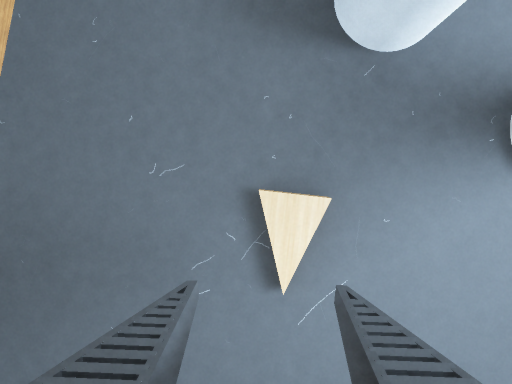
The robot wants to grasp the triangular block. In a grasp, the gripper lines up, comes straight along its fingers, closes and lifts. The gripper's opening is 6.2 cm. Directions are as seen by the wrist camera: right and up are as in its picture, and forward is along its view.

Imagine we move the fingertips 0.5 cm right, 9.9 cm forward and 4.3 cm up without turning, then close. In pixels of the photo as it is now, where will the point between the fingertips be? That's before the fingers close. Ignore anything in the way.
[269, 195]

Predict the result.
A finger hits the triangular block on the way in.

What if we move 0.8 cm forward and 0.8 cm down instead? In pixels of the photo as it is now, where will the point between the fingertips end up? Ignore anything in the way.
[265, 303]

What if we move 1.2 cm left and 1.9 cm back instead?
[238, 305]

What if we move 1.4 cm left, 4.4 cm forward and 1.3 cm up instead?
[240, 246]

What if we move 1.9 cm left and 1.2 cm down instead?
[223, 317]

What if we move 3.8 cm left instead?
[181, 291]

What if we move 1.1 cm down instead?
[266, 315]

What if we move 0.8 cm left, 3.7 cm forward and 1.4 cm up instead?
[250, 247]
